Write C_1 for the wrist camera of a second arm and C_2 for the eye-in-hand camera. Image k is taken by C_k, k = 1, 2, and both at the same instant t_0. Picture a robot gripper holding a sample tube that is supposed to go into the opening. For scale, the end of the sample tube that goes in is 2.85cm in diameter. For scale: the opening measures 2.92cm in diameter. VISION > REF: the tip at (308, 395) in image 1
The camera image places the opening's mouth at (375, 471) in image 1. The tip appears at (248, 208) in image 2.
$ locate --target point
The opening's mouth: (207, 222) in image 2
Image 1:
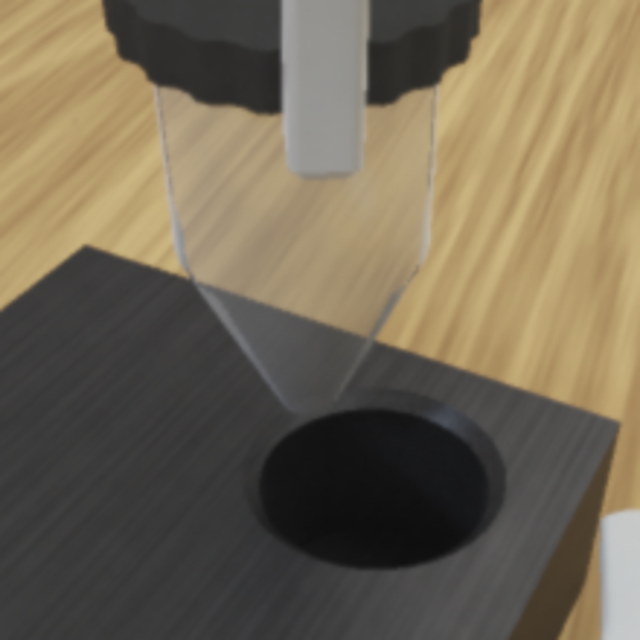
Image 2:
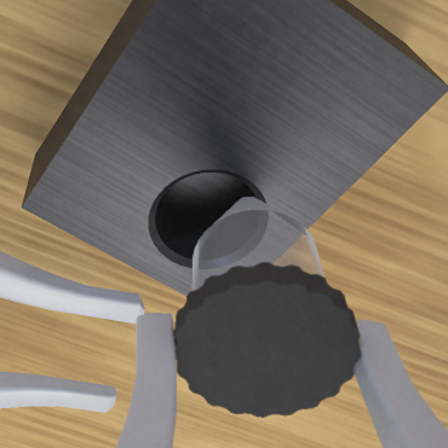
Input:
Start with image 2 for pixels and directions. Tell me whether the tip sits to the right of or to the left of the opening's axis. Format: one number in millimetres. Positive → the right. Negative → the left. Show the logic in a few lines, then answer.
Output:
Tip at (248, 208), opening at (207, 222)
Gap along the axis ≈ 5.0 mm
Pushed straight in, it lands at (245, 198)
Its miss has a component of 42.1 px to the right
Scale that way ≈ 3.74 px/mm
Offset = 42.1 / 3.74 = 11.3 mm
Final answer: 11.3

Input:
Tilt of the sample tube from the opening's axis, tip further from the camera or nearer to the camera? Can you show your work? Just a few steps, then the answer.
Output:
Tip at (248, 208)
50 mm back along its center line: (261, 328)
If it were straight, that would be at (281, 334)
The difference has a component of 8.5 px nearer to the camera
At about 3.57 px/mm, that's 8.5 / 3.57 = 2.4 mm
Its tail end leans asin(2.4 / 50) = 3° that way, so its tip points further from the camera
Final answer: Further

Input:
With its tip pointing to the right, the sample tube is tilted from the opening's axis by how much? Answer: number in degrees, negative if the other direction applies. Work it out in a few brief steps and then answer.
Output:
Tip at (248, 208)
50 mm back along its center line: (261, 328)
If it were straight, that would be at (281, 334)
The difference has a component of 18.5 px to the left
At about 5.05 px/mm, that's 18.5 / 5.05 = 3.7 mm
Its tail end leans asin(3.7 / 50) = 4° that way, so its tip points to the right
Final answer: 4

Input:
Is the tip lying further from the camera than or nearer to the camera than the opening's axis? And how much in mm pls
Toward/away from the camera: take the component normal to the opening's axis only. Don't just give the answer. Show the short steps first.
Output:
Image 2: tip at (248, 208), opening at (207, 222)
Image 1: tip at (308, 395), opening at (375, 471)
Let g be the gap along the axis, d the offset away from image 2's camera, and s the offset to the right in image 2
s ≈ 11.3 mm
In image 2 it looks -1.8 mm out along the axis: 0.55 g + 0.84 d - 0.05 s = -1.8
In image 1 it looks -8.9 mm across the axis (right is positive): 0.92 d - 0.4 s = -8.9
Solving: g = 5.0 mm, d = -4.8 mm
Final answer: Nearer, 4.8 mm

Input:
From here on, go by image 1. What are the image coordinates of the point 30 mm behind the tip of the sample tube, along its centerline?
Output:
(302, 200)

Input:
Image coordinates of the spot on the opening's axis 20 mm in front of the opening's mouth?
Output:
(381, 345)

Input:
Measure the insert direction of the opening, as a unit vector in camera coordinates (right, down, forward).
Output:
[-0.07, 0.74, 0.67]

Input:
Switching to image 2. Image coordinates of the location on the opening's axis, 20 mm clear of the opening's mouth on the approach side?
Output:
(214, 263)

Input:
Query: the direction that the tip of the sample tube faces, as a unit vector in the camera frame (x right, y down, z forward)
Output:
[0.16, -0.58, 0.80]

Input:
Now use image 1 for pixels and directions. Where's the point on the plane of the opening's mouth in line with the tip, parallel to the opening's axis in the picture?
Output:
(309, 424)
